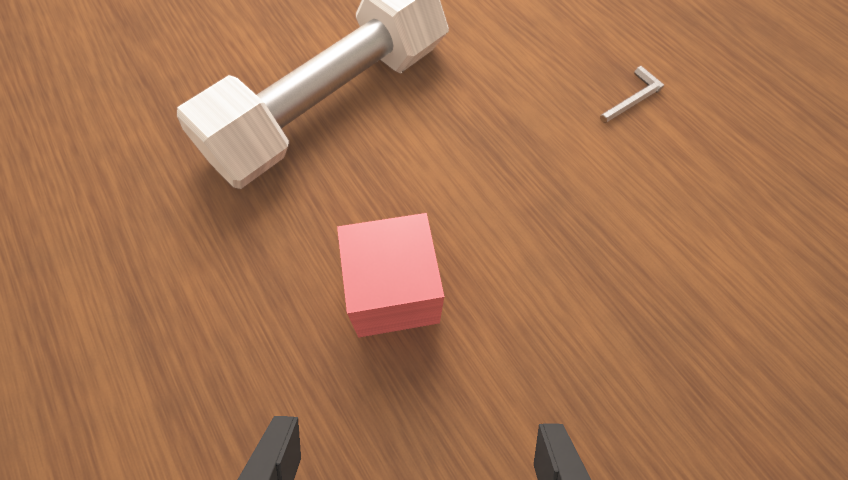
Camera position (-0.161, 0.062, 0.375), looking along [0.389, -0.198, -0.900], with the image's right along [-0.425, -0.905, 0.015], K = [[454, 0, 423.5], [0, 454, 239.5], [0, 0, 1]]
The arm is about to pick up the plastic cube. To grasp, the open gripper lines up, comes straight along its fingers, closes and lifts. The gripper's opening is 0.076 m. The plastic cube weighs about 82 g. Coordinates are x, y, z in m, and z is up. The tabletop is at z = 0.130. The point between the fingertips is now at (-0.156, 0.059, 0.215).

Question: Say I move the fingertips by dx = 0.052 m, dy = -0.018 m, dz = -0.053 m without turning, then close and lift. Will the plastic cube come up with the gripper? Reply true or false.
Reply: false

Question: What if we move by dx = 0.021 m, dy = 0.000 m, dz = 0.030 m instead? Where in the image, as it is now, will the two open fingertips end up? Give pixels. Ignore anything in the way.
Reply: (252, 360) and (522, 368)

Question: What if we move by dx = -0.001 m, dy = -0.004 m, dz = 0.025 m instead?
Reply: (294, 432) and (572, 439)

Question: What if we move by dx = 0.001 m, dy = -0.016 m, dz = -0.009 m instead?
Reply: (349, 415) and (567, 421)

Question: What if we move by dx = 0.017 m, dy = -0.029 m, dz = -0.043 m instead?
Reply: (374, 372) and (549, 377)

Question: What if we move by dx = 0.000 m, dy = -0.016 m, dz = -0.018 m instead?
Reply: (353, 419) and (561, 425)

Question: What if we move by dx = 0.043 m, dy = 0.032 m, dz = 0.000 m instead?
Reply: (172, 356) and (392, 362)
